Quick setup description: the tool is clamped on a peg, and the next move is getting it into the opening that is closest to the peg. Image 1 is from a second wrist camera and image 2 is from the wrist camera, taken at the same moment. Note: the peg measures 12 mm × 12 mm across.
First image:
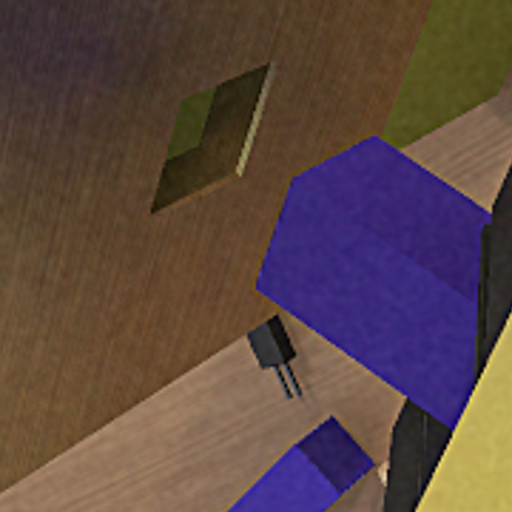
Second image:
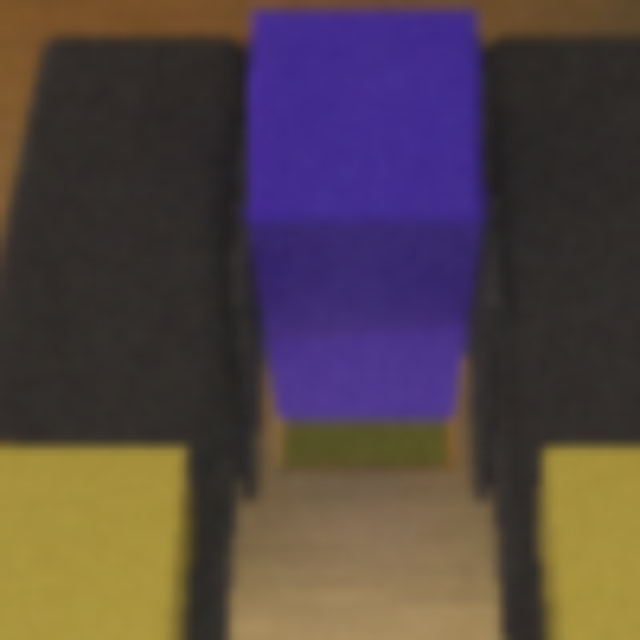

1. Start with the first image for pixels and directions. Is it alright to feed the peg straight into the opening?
Yes. It's lined up and straight, so slide it straight in.
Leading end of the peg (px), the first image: (313, 208)
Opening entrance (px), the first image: (213, 140)
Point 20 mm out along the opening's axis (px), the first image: (392, 264)
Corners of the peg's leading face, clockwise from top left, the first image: (290, 176), (372, 132), (332, 237), (252, 286)
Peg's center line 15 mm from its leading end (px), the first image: (450, 304)
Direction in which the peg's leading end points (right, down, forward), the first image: [-0.81, -0.55, 0.21]
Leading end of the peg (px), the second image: (365, 337)
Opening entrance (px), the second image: (365, 383)
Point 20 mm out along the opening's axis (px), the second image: (364, 299)
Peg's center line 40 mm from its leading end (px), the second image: (365, 111)
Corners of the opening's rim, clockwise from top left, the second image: (283, 304), (447, 304), (449, 463), (281, 463)
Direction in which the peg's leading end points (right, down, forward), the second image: [0.00, 0.40, 0.92]
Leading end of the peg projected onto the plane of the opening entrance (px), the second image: (365, 382)
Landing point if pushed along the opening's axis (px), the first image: (214, 140)
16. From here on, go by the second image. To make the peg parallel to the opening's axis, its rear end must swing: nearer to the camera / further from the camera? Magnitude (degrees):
Further, 0.2°
